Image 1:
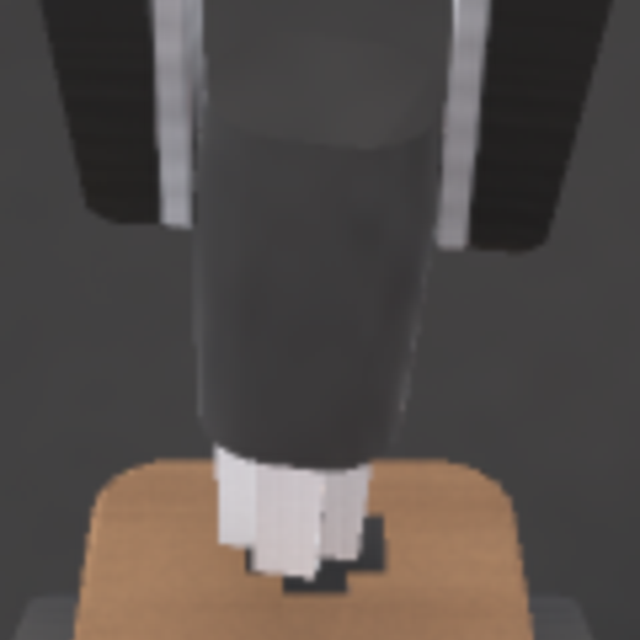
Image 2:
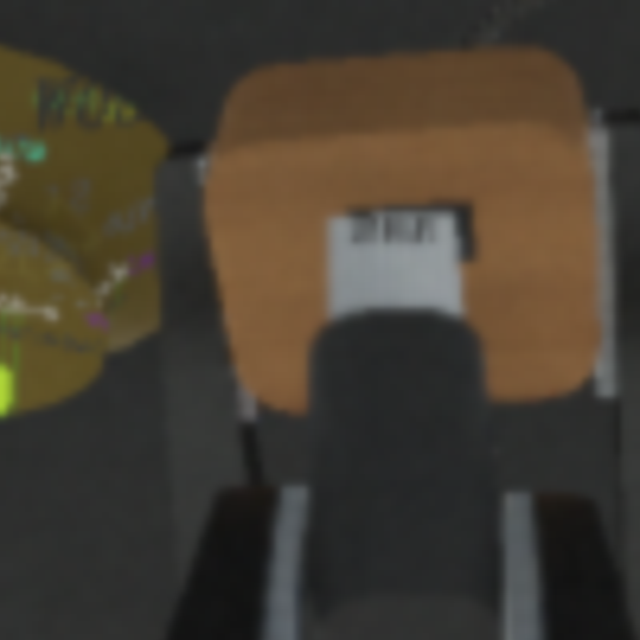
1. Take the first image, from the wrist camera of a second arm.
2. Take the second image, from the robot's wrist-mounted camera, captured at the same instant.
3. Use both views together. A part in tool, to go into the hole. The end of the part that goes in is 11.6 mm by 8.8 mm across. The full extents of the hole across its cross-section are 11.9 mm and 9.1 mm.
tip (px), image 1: (292, 521)
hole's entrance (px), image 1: (315, 543)
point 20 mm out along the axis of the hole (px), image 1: (317, 360)
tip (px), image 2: (390, 240)
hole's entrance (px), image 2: (412, 235)
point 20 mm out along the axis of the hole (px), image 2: (407, 363)
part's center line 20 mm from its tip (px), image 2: (397, 397)
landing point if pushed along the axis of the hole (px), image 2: (391, 229)
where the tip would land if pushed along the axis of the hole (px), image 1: (292, 536)
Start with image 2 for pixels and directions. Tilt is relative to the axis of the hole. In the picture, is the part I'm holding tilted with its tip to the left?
Yes
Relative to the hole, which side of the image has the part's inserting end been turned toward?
Left
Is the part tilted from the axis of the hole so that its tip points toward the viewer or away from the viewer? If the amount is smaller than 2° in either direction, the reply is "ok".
toward
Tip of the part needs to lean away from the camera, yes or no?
Yes
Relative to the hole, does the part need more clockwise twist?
No.
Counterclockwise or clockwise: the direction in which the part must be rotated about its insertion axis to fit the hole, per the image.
counterclockwise
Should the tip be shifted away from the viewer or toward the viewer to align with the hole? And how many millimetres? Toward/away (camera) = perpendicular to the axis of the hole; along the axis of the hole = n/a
0.5 mm away
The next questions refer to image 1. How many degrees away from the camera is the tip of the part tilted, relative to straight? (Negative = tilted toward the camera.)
9°
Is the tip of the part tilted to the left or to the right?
The tip is tilted to the left.
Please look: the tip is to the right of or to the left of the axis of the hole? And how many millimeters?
2.0 mm left
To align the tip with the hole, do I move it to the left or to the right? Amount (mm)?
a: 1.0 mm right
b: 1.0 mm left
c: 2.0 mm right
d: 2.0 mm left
c
